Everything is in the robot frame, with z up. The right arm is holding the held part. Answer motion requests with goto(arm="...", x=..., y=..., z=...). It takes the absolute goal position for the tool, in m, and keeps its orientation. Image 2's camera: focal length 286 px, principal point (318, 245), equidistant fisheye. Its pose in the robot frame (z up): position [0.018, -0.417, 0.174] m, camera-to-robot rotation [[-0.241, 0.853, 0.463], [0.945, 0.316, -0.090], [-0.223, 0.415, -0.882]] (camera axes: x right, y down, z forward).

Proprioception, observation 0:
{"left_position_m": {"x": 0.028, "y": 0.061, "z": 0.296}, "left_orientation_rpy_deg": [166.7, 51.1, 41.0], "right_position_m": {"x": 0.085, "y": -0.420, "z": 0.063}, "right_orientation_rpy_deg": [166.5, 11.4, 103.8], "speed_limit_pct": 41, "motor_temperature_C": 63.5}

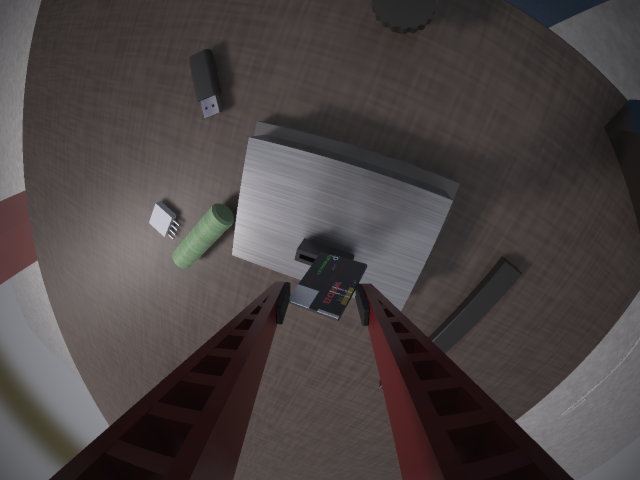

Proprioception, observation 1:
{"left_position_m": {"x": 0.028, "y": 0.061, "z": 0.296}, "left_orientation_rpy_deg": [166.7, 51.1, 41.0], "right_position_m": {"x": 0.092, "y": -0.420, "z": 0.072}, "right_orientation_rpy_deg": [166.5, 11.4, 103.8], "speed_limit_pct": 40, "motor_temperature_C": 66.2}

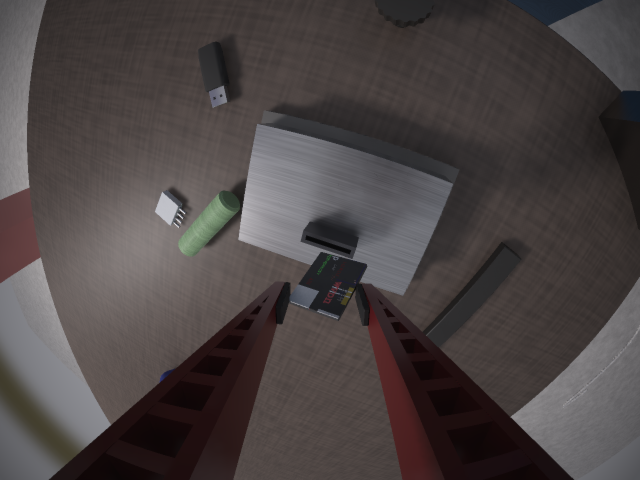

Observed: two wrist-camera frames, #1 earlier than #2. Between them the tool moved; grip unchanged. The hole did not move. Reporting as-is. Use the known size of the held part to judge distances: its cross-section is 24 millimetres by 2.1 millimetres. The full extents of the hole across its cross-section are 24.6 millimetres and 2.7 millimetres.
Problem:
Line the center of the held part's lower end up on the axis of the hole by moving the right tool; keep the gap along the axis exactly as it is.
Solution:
goto(arm="right", x=0.094, y=-0.430, z=0.072)
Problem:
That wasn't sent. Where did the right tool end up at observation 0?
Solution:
{"x": 0.085, "y": -0.420, "z": 0.063}
